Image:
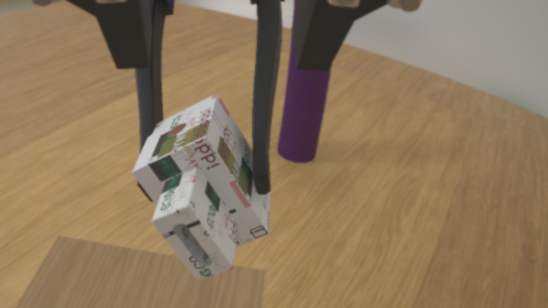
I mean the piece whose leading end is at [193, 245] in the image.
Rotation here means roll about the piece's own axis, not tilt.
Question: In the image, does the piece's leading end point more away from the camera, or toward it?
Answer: Toward
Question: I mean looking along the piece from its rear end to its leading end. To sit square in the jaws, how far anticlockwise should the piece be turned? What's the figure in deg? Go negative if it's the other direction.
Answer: 21
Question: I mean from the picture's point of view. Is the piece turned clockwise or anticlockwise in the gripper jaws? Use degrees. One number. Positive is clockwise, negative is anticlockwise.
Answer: -21
